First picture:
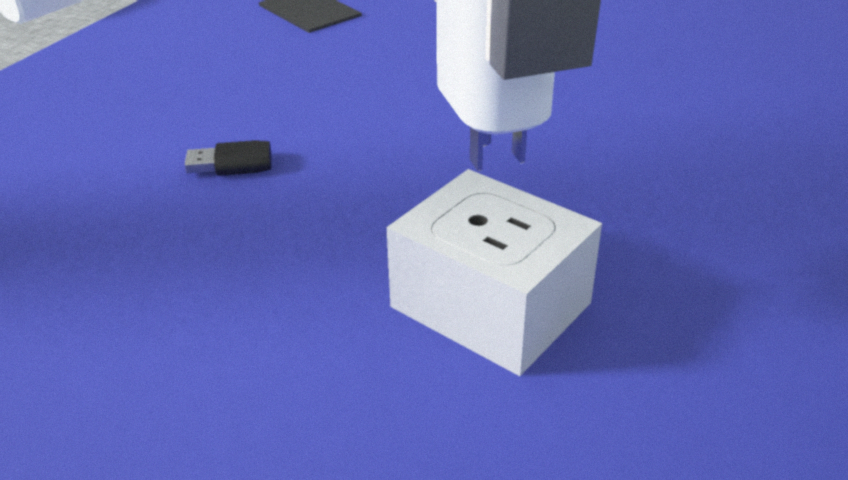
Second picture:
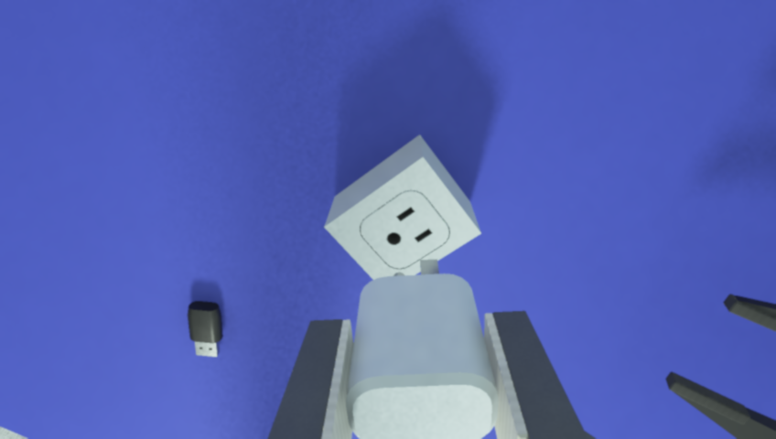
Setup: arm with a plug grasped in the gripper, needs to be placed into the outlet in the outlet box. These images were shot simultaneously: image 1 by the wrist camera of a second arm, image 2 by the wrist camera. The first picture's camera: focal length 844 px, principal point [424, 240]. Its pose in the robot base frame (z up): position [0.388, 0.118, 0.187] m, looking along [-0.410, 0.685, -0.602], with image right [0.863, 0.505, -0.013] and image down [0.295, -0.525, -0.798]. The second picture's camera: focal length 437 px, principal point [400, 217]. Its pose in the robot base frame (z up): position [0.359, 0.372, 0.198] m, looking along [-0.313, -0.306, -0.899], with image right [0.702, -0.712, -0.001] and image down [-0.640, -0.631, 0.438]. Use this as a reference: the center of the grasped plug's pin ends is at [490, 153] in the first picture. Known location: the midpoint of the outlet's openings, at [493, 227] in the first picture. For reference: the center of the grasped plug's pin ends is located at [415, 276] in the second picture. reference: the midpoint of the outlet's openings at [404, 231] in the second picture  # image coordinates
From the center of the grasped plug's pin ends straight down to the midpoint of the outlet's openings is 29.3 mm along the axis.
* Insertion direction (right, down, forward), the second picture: [0.00, -0.44, 0.90]
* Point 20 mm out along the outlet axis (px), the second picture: [405, 255]
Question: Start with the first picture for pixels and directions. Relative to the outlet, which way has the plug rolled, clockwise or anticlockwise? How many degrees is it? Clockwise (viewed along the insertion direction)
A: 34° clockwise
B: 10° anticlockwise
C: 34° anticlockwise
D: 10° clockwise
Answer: A
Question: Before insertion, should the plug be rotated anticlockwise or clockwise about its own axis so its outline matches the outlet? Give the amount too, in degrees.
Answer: 34° anticlockwise
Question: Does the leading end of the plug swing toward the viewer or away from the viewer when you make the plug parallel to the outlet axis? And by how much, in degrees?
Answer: 0°
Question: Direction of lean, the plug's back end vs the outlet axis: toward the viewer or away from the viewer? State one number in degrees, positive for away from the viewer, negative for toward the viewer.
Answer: 0
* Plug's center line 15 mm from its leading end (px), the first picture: [492, 105]
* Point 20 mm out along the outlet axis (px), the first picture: [495, 172]
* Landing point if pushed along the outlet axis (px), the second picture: [413, 237]
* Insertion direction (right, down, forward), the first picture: [0.01, 0.80, 0.60]
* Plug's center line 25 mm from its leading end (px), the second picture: [417, 320]
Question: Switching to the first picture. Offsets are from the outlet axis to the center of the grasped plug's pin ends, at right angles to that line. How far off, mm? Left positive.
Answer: 1.8 mm
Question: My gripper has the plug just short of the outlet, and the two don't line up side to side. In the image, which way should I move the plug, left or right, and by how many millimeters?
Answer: Right, 1.8 mm
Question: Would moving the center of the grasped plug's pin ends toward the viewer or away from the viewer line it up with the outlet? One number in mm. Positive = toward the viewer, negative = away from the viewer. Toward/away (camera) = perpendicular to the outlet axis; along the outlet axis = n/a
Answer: -4.4
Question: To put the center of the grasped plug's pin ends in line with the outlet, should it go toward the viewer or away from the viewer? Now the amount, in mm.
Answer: 4.4 mm away
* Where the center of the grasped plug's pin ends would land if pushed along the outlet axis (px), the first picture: [487, 235]
